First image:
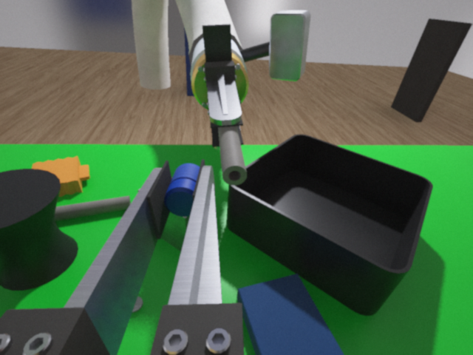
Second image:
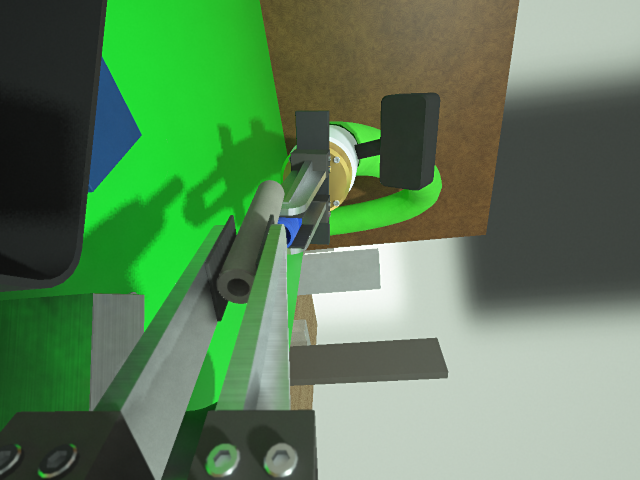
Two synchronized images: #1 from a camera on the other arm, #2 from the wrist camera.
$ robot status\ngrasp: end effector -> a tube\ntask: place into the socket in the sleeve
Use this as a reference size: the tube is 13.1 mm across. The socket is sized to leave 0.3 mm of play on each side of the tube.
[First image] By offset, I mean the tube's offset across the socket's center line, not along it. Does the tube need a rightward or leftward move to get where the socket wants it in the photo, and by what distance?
Leftward, 23.0 mm
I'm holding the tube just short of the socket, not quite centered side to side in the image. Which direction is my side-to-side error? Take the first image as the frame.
Rightward.
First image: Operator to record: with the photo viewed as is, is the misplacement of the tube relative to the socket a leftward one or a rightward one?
Rightward
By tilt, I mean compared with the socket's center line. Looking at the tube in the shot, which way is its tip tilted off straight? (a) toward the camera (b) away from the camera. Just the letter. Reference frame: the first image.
b
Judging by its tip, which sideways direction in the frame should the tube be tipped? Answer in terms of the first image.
Left
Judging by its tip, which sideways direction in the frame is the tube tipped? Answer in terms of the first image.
Right
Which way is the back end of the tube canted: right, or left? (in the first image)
It's canted left.
